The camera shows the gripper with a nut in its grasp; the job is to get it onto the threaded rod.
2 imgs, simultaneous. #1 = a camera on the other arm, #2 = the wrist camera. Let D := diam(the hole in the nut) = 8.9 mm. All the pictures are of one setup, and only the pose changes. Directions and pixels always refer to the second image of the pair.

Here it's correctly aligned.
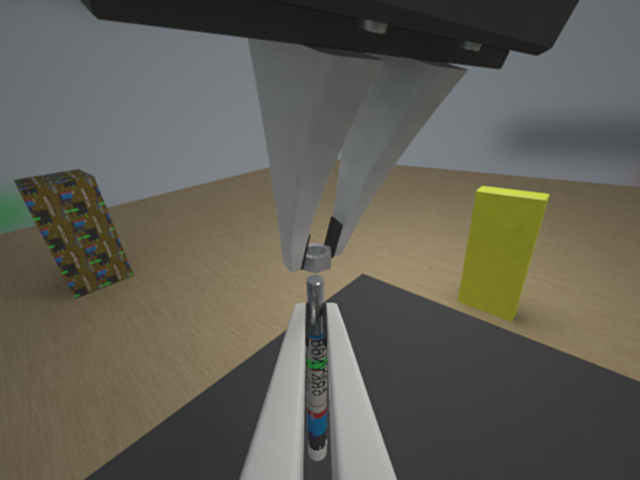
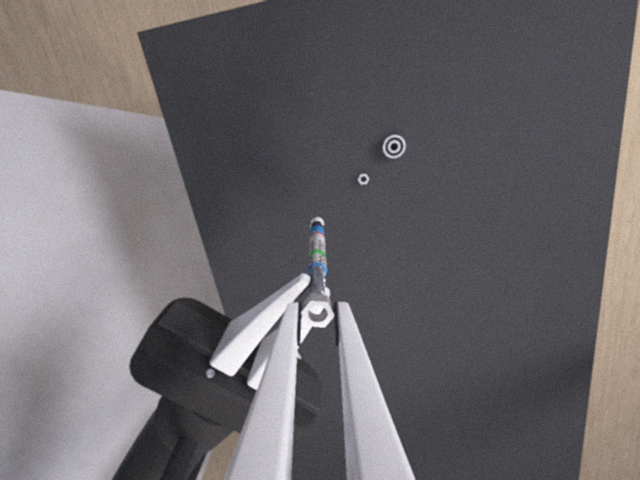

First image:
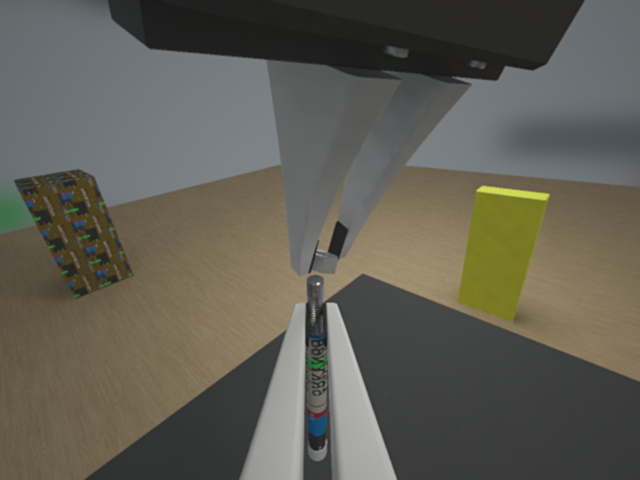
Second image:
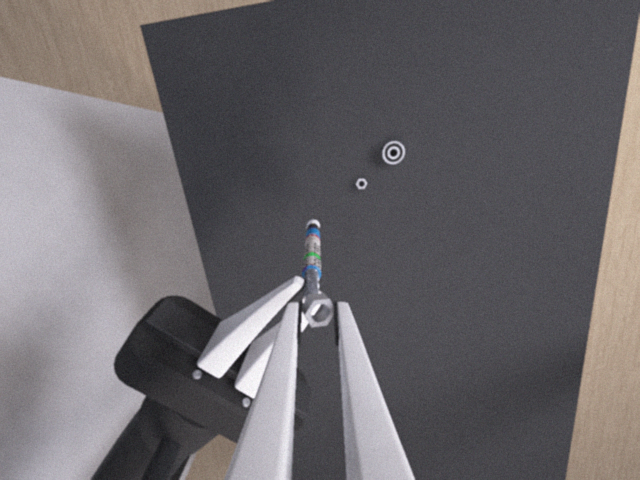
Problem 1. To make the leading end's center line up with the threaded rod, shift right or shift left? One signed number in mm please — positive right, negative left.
-2

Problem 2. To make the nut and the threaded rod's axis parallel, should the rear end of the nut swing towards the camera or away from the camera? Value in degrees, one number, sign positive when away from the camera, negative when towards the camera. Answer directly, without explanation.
5
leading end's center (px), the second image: (315, 306)
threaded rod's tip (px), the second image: (310, 301)
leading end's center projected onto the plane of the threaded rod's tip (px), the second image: (315, 301)
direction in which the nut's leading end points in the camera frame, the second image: [-0.37, -0.24, 0.90]
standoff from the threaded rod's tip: 4 mm

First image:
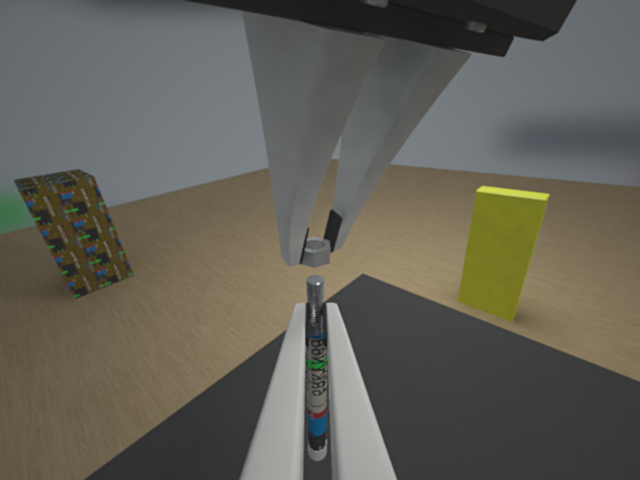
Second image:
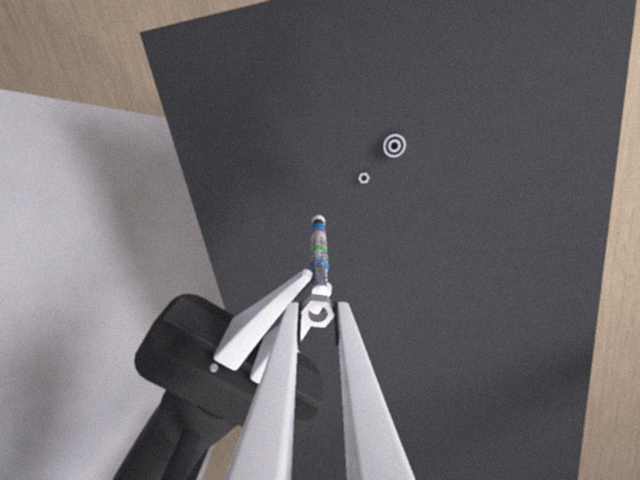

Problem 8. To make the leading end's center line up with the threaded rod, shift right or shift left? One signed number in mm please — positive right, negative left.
1

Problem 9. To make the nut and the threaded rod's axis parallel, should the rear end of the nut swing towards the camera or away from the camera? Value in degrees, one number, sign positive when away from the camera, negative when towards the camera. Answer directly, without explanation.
0
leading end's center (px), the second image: (317, 305)
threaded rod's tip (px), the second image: (319, 292)
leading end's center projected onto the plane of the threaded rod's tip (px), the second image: (317, 293)
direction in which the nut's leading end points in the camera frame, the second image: [0.00, -0.34, 0.94]
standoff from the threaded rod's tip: 11 mm

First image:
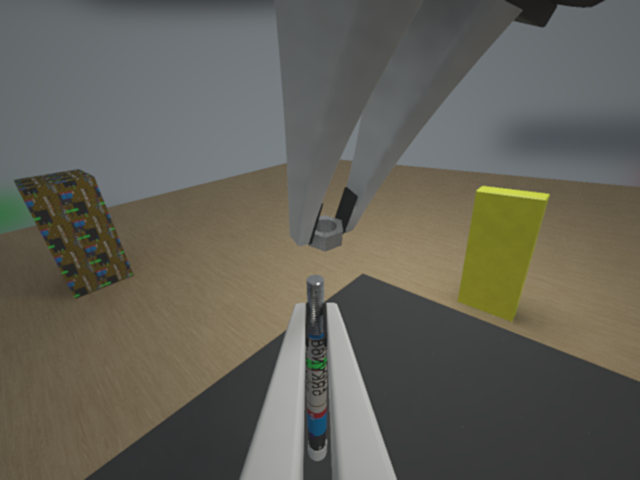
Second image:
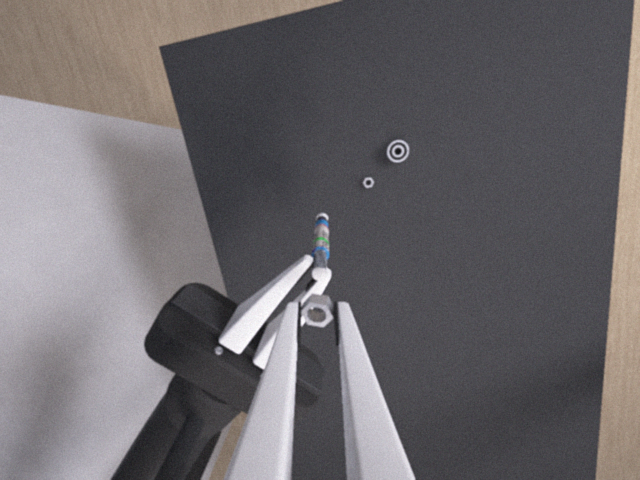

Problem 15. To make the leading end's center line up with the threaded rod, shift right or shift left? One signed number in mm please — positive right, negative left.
-1

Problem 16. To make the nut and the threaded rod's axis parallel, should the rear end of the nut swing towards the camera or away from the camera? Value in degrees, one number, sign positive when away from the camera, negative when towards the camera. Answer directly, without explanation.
-11
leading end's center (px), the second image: (318, 304)
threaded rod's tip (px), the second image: (319, 274)
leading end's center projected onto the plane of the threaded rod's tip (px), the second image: (319, 284)
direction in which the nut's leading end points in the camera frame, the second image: [0.15, -0.45, 0.88]
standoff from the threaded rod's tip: 21 mm

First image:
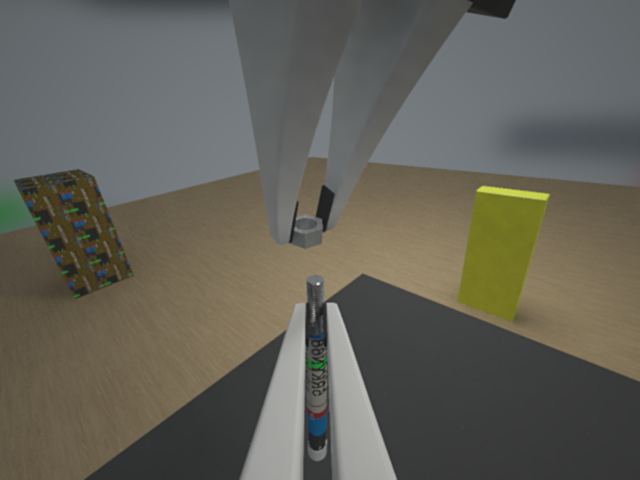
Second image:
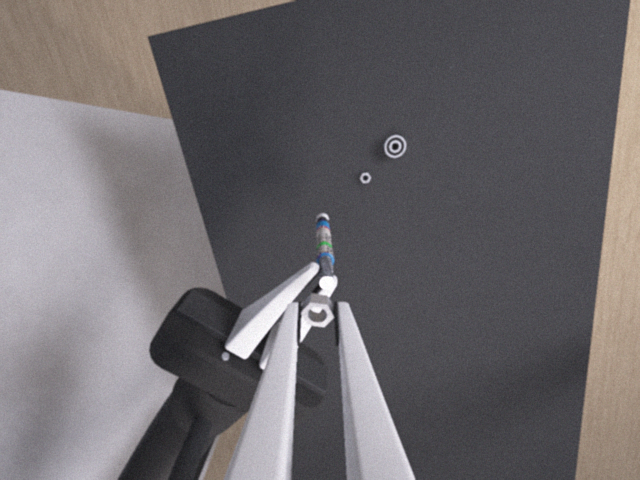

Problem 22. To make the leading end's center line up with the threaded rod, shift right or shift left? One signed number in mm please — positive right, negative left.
5

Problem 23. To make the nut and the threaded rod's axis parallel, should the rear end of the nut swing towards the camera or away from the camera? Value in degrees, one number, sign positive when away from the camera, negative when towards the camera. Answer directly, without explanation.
-7
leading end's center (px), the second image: (318, 304)
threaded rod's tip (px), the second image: (326, 283)
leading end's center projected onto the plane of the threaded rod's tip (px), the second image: (318, 283)
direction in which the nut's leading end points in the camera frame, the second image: [0.07, -0.45, 0.89]
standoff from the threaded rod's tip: 21 mm

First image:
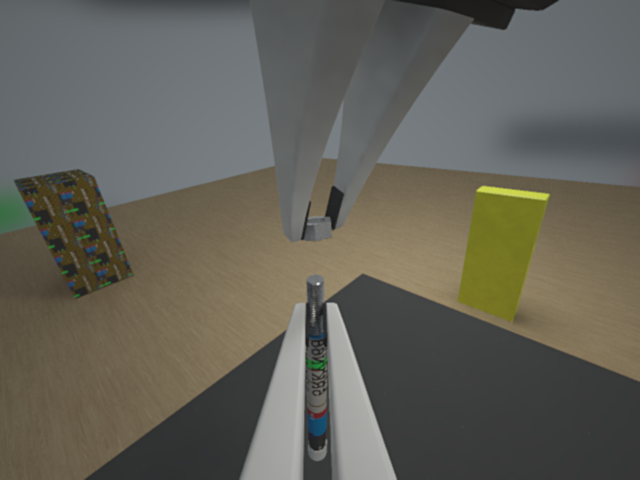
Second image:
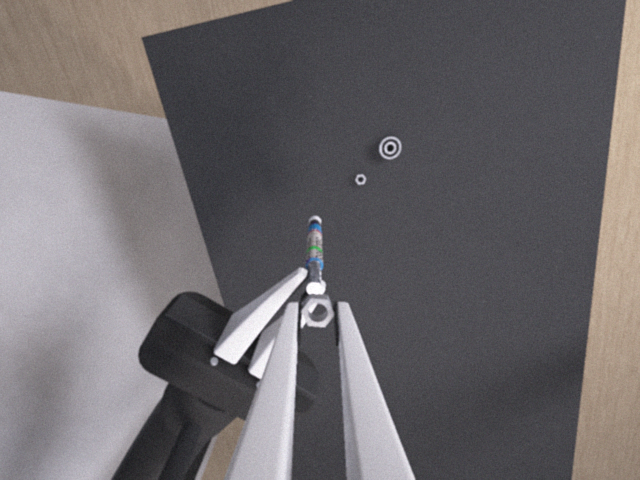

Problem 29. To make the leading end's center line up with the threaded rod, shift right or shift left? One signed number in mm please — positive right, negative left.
-2

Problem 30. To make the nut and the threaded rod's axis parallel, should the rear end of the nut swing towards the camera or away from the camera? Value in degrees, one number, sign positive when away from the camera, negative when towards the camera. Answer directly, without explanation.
9
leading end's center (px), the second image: (317, 306)
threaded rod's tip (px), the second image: (313, 288)
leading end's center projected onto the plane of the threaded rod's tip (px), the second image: (317, 286)
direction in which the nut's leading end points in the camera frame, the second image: [-0.01, -0.18, 0.98]
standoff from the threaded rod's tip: 19 mm
